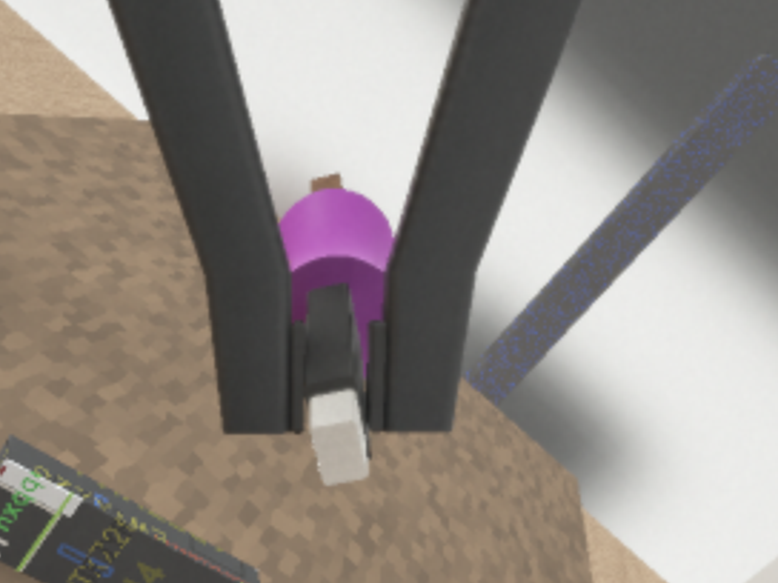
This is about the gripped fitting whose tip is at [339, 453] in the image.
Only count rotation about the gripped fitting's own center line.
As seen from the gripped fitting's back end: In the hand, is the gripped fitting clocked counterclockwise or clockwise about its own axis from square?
Clockwise
